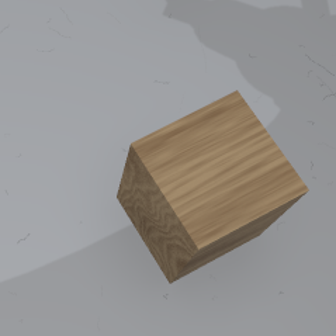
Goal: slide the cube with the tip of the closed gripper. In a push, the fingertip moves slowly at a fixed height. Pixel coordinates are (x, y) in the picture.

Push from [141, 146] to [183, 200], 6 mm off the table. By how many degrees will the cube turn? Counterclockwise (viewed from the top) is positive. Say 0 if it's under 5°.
0
